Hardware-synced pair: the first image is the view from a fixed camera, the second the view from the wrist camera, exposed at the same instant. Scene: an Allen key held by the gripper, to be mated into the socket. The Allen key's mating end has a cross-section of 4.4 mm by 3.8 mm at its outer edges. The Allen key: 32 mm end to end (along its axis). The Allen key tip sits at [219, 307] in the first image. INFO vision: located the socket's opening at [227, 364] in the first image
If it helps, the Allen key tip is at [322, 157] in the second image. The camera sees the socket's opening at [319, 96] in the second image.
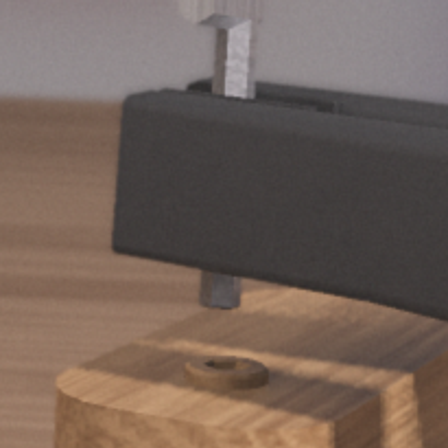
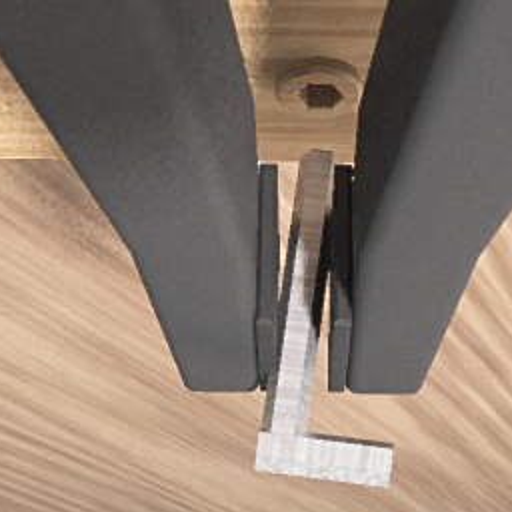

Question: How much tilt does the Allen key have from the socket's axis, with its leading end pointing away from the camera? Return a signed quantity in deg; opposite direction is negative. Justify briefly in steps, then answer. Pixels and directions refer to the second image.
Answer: If it were straight, the Allen key would be seen about 60° from end-on
It's seen about 63° from end-on
Its back end leans 63 - 60 = 3° farther from the camera, so its leading end points closer to the camera
Final answer: -3

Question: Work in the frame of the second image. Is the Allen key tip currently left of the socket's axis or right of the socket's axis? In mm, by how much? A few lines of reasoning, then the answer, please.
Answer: Leading end at [322, 157], socket at [319, 96]
Gap along the axis ≈ 6.0 mm
Pushed straight in, it lands at [322, 103]
Its miss has a component of 3.8 px right
Scale that way ≈ 9.97 px/mm
Offset = 3.8 / 9.97 = 0.4 mm
Final answer: right, 0.4 mm

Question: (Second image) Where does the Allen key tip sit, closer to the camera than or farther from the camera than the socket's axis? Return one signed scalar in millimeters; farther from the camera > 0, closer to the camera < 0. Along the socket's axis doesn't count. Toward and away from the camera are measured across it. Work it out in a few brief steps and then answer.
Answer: The second image: leading end at [322, 157], socket at [319, 96]
The first image: leading end at [219, 307], socket at [227, 364]
Let g be the gap along the axis, d the offset away from the second image's camera, and s the offset to the right in the second image
s ≈ 0.4 mm
In the second image it looks 5.7 mm out along the axis: 0.85 g + 0.53 d = 5.7
In the first image it looks -1.2 mm across the axis (right is positive): -0.93 d - 0.37 s = -1.2
Solving: g = 6.0 mm, d = 1.1 mm
Final answer: +1.1

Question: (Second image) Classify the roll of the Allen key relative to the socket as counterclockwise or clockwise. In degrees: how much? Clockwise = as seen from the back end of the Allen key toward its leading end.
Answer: 0°
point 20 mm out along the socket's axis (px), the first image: [240, 173]
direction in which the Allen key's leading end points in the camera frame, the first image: [-0.05, 0.98, 0.19]
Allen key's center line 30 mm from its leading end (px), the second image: [281, 448]
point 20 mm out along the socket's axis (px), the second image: [316, 283]
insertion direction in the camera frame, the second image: [0.02, -0.98, 0.22]
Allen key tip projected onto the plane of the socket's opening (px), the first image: [215, 363]

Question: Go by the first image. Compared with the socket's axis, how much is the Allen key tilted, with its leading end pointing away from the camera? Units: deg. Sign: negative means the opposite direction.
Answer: -8

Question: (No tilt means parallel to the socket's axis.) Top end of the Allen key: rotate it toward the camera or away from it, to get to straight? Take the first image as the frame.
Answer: Toward
